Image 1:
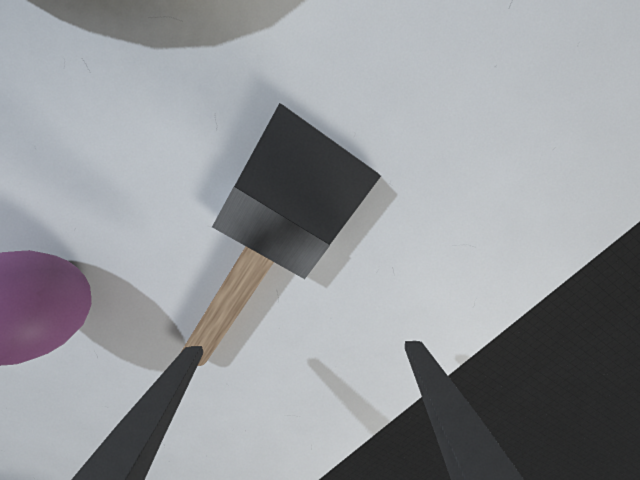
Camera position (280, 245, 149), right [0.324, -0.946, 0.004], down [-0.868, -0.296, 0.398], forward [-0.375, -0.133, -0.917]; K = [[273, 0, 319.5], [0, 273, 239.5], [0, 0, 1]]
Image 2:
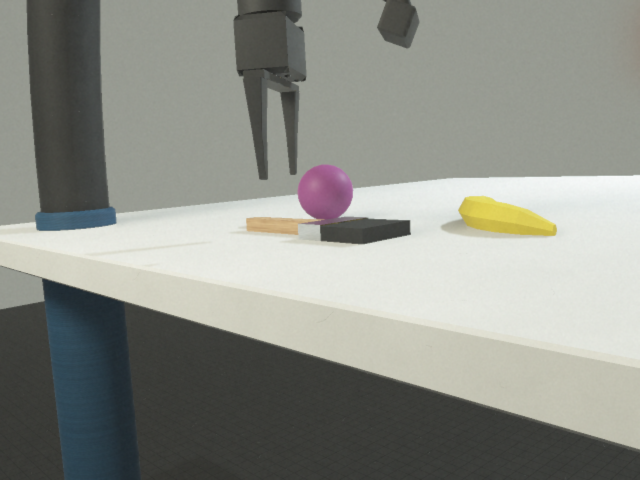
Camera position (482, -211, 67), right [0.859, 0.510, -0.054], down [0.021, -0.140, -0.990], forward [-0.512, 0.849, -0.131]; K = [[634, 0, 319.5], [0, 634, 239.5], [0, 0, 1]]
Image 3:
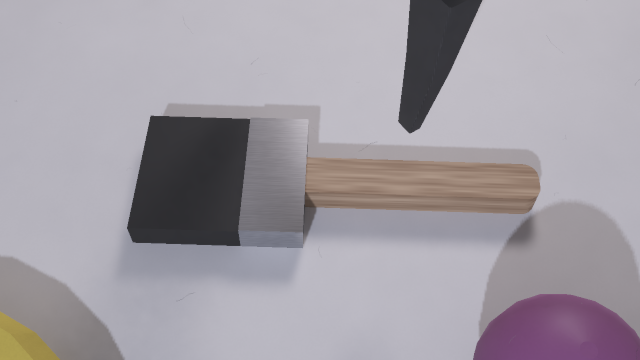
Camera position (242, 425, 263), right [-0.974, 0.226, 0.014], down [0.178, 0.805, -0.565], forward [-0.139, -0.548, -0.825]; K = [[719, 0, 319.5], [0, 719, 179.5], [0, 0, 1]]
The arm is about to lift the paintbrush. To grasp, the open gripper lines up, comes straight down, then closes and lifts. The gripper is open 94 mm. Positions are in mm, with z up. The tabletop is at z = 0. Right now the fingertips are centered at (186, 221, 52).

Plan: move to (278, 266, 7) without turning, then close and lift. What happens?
It slips out as the fingers close.
